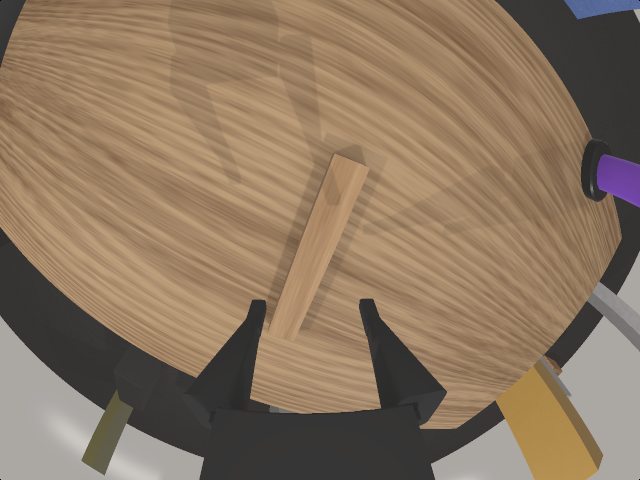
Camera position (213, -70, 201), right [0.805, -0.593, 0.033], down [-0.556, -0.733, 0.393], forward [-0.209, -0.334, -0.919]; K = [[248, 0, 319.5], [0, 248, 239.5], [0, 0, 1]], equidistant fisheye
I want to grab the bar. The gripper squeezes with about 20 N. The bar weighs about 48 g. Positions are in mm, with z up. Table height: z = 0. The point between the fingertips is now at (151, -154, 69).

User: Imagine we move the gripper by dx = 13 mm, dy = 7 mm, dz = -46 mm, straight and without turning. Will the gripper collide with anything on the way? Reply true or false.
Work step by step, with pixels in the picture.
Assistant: Path of the gripper's tip: (312, 304) to (320, 256)
Height above the table: 69 mm to 23 mm
Nothing is in the way.
Answer: false

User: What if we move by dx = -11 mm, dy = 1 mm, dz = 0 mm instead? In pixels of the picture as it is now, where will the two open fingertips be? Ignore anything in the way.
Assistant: (253, 310) and (344, 310)

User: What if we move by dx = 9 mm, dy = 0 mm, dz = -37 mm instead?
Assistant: (281, 270) and (360, 269)
